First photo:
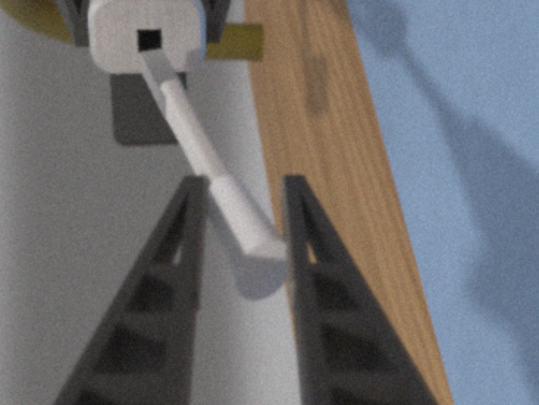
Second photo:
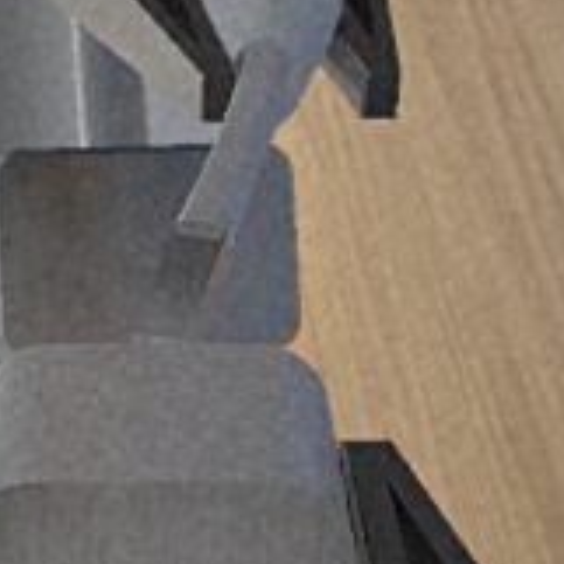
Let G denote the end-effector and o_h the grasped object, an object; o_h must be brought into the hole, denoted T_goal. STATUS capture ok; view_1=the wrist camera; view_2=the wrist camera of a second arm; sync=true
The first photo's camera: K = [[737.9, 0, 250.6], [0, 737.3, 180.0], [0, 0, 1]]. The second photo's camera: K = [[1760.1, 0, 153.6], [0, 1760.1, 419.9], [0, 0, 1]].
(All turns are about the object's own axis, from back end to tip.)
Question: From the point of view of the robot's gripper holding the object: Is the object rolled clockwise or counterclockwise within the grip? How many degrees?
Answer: 3 deg clockwise
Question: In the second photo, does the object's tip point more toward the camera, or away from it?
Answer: toward
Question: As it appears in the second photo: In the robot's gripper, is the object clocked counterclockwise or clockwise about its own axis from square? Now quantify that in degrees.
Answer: 3 deg counterclockwise
